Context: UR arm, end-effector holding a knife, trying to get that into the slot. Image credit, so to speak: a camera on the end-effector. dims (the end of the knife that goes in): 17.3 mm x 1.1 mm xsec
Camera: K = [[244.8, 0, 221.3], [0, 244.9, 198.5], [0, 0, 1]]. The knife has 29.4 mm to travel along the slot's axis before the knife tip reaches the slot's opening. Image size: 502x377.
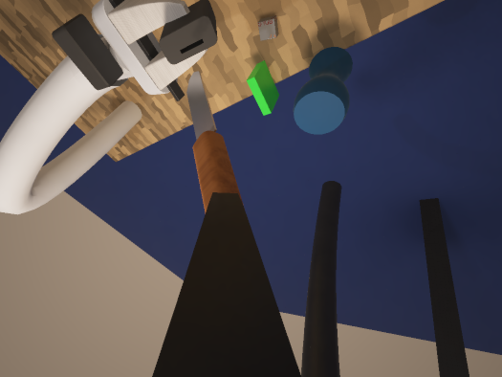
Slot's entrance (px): [191, 46]
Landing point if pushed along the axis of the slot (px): [193, 58]
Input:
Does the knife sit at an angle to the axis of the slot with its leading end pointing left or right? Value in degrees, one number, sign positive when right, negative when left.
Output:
-10
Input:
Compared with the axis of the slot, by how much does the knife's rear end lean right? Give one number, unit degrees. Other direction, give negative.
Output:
10
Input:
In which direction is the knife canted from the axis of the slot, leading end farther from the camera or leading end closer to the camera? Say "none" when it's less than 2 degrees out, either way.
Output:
Closer
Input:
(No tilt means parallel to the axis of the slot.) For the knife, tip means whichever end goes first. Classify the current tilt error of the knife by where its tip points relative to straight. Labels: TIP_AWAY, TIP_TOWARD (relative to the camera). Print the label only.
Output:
TIP_TOWARD
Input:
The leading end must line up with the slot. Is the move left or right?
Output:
Left
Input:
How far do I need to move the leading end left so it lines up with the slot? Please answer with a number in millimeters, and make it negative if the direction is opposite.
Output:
1.7
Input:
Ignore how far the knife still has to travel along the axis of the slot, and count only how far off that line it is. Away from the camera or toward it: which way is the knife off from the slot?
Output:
away
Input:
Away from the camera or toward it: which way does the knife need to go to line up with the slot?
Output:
toward
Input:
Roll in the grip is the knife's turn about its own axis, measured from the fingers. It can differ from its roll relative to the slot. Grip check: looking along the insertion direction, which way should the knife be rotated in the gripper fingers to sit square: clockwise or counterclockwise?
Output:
Counterclockwise
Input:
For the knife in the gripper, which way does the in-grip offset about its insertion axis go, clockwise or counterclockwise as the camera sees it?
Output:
clockwise
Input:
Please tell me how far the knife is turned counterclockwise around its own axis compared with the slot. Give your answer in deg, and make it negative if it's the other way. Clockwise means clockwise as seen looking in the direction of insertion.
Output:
33
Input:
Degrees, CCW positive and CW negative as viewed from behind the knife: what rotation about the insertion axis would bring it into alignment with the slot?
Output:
-33°
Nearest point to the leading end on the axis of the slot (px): [190, 63]
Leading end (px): [191, 76]
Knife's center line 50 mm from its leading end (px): [202, 121]
